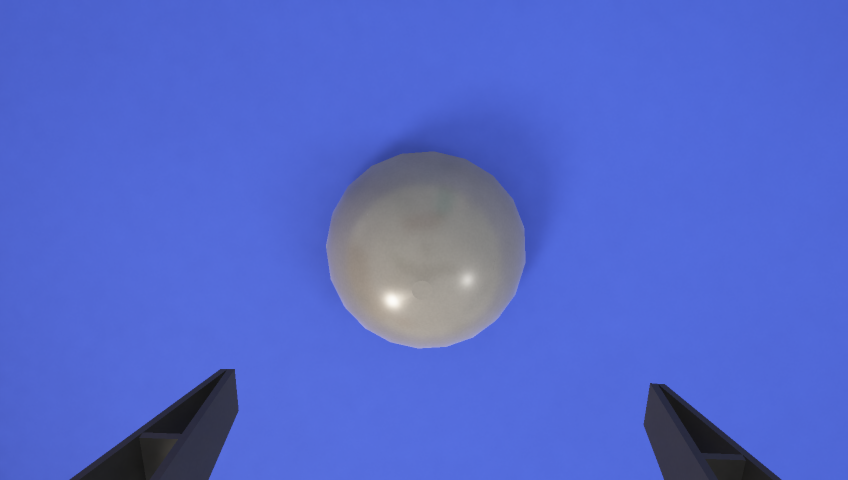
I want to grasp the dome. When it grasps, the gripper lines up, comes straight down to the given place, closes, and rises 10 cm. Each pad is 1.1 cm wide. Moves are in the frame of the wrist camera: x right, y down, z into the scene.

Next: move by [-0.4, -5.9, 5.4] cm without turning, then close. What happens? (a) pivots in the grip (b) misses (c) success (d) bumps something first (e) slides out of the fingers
b

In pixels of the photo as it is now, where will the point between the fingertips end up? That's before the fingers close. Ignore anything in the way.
[421, 164]

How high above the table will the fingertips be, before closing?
2.4 cm

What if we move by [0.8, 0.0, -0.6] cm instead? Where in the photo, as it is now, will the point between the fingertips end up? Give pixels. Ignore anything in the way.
[475, 403]

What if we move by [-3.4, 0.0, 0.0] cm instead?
[290, 397]
